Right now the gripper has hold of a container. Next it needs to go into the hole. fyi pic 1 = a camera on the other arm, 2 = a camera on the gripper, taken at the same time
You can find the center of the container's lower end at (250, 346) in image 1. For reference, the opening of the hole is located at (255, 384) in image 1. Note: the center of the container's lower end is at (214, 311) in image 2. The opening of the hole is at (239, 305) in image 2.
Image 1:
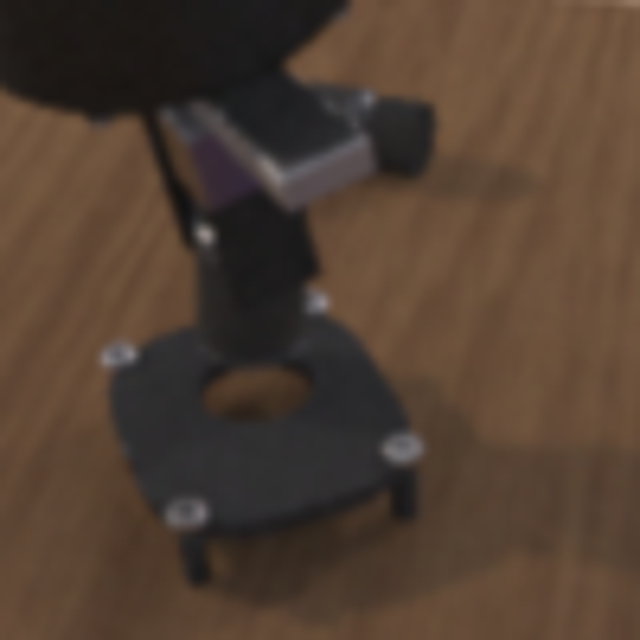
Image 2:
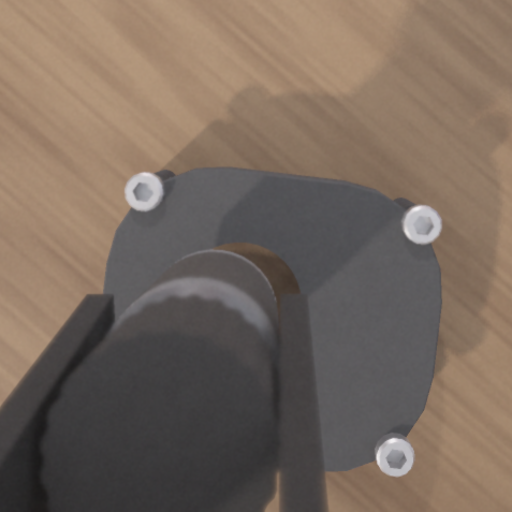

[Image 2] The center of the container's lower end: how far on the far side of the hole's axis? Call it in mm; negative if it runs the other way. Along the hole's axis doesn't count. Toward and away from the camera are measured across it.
-0.1
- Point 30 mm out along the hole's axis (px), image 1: (241, 252)
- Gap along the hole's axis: 6.4 mm
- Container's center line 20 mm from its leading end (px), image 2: (197, 356)
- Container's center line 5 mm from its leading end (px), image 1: (250, 324)
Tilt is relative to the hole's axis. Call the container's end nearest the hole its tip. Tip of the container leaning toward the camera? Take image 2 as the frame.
No
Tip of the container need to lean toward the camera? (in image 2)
Yes
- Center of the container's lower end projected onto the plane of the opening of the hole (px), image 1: (253, 373)
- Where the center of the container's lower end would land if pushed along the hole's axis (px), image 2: (219, 298)
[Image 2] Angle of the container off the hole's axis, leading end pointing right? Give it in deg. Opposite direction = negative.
0
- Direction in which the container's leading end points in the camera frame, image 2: [-0.03, 0.09, 1.00]
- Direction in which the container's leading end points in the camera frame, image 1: [-0.11, 0.76, 0.64]
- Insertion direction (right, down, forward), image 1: [-0.02, 0.75, 0.66]
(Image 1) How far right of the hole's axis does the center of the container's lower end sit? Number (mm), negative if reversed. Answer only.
-0.2
